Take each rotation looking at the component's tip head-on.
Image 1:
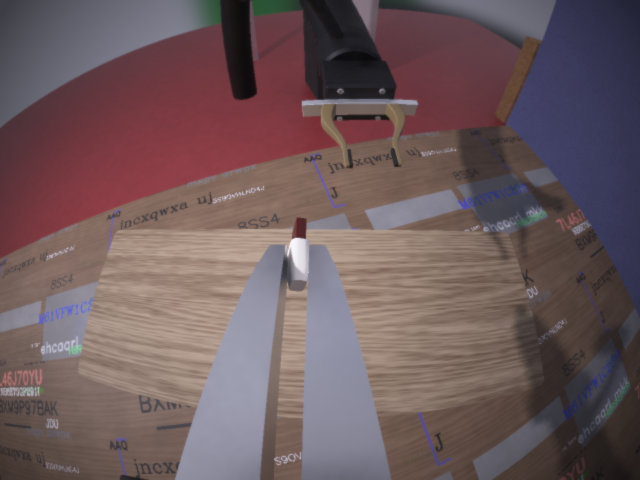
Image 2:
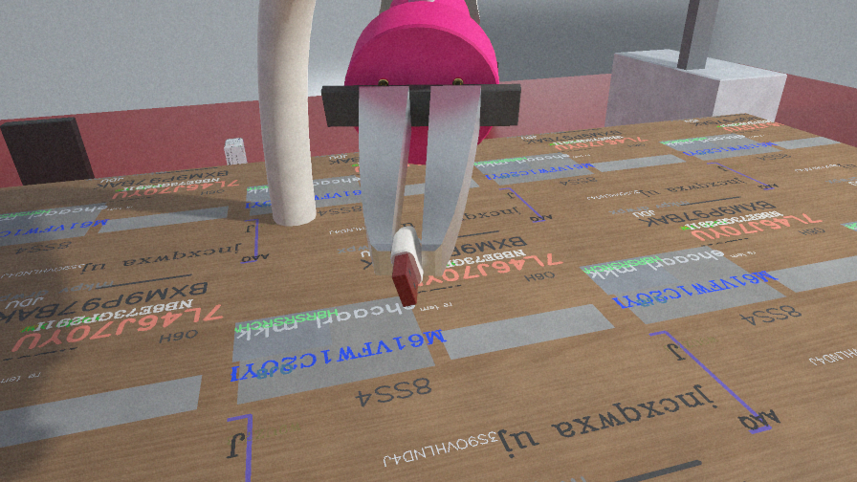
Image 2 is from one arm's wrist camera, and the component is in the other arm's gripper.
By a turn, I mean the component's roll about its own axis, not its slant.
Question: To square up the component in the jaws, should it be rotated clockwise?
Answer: yes
